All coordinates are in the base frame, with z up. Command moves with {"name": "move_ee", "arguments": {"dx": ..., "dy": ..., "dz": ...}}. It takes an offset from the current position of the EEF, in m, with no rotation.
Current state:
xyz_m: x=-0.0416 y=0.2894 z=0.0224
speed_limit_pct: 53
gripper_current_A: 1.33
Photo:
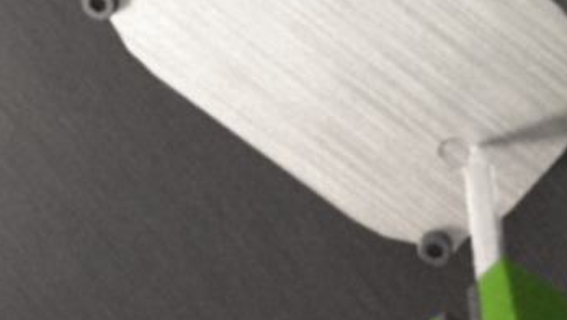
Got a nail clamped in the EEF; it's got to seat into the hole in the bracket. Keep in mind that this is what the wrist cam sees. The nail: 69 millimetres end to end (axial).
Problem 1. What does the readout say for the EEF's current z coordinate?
0.0224
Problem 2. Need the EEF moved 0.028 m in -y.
{"name": "move_ee", "arguments": {"dx": 0.0000, "dy": -0.0280, "dz": 0.0000}}
